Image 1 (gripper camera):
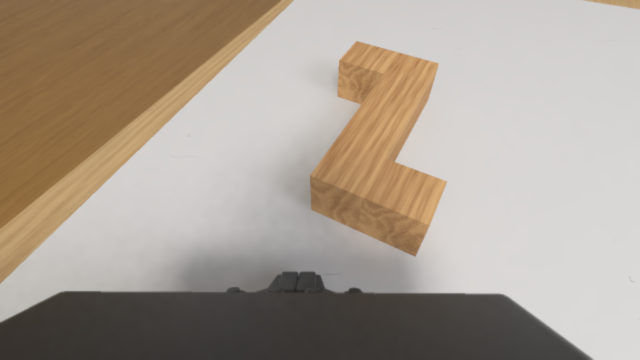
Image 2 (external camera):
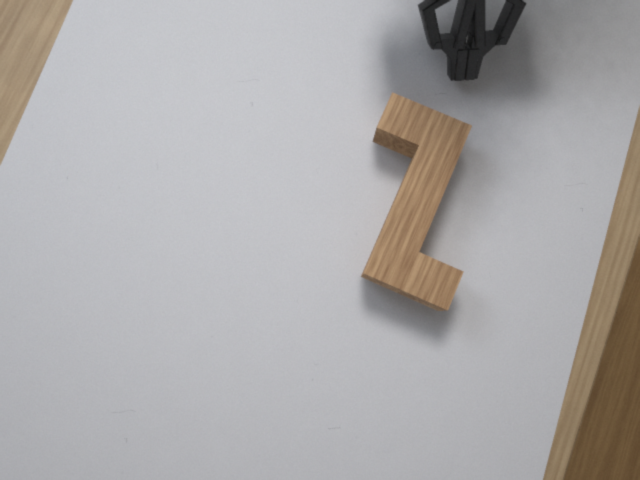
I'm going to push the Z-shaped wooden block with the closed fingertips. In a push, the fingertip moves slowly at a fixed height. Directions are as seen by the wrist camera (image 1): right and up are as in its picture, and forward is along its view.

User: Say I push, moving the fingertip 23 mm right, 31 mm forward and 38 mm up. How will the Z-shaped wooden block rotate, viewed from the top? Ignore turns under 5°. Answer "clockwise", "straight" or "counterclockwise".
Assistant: straight
